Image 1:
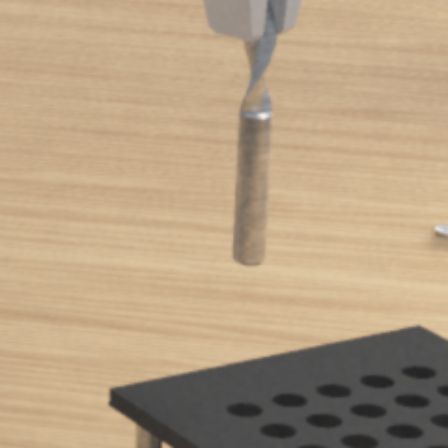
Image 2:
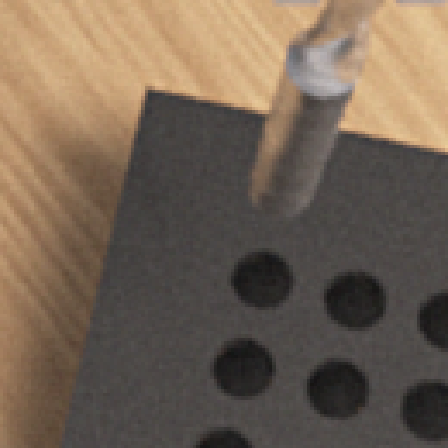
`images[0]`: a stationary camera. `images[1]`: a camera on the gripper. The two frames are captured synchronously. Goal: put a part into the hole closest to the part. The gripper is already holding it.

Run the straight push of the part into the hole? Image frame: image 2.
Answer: No. Move the part 1.2 mm to the right and 1.6 mm further from the camera. Then push it straight in.
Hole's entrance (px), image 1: (244, 409)
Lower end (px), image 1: (248, 261)
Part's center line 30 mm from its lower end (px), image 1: (256, 99)
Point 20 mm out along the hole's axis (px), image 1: (248, 304)
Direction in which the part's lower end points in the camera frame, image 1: [-0.02, 0.98, 0.18]
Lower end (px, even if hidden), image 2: (279, 189)
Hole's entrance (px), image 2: (262, 279)
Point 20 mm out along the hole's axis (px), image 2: (285, 212)
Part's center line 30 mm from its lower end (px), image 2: (328, 47)
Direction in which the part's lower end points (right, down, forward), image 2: [0.00, 0.26, 0.97]
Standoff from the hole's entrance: 28.9 mm
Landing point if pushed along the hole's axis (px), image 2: (246, 288)
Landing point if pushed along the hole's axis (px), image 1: (242, 413)
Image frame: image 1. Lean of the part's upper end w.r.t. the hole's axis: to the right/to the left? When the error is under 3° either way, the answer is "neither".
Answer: neither
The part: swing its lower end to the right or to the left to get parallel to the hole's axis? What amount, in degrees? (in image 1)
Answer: 0°
